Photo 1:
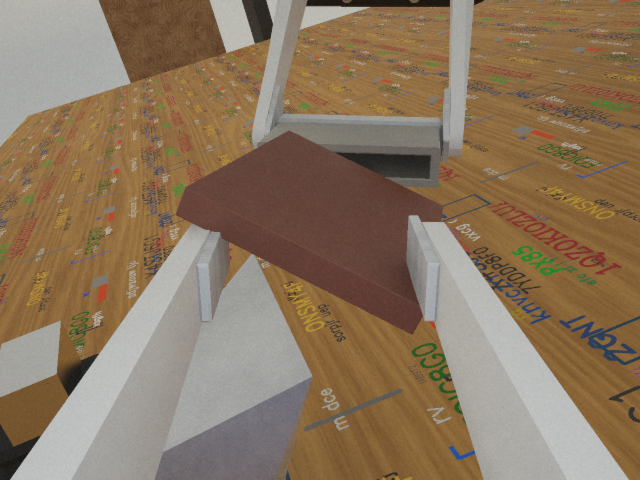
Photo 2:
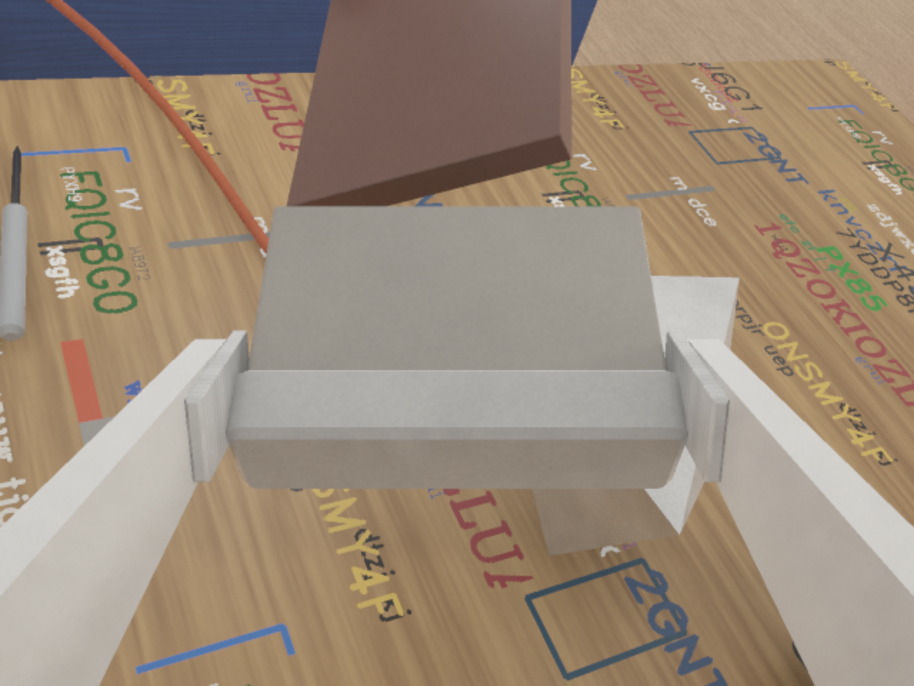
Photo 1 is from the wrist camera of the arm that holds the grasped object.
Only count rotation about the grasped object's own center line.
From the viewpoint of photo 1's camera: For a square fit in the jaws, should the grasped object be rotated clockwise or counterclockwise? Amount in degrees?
24 deg counterclockwise

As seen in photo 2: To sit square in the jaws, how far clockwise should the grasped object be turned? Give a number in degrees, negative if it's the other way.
24

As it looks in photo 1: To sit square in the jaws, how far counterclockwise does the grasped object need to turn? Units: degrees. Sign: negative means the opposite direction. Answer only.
24

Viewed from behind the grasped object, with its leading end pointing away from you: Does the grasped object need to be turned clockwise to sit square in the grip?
No

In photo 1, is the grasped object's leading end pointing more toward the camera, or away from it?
Away
